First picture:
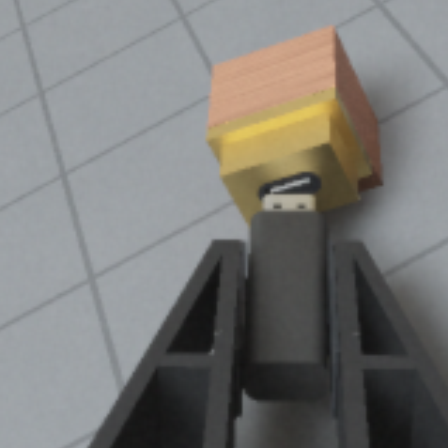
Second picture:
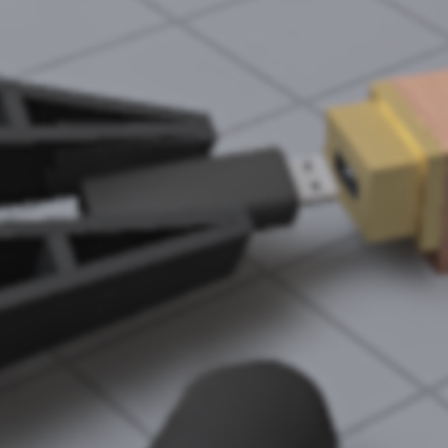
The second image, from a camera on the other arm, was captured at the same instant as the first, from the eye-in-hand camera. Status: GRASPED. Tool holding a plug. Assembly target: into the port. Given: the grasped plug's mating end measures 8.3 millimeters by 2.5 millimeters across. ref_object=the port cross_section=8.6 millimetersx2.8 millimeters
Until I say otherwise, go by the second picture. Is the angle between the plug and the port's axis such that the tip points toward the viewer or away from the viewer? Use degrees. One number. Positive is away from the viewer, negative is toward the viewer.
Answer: 0

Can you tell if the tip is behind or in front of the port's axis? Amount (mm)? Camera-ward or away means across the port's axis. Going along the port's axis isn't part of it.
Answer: 0.0 mm

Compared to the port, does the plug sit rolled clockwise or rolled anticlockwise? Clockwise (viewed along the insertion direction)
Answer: Clockwise

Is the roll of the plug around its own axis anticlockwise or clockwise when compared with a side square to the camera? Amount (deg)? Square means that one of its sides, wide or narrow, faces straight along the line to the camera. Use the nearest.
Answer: Unclear from this view: somewhere between 20° anticlockwise and 56° anticlockwise. I'd look again from closer, or from another side.
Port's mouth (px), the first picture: (289,188)
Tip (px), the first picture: (289,198)
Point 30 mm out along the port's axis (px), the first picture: (287,324)
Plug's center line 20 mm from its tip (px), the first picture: (287,287)
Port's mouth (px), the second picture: (346,175)
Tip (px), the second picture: (330,177)
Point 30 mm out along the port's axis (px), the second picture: (157,209)
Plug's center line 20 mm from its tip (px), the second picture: (205,199)
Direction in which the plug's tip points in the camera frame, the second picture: [0.92, -0.18, 0.35]
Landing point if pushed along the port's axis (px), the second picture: (346,174)
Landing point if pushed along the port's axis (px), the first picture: (289,188)
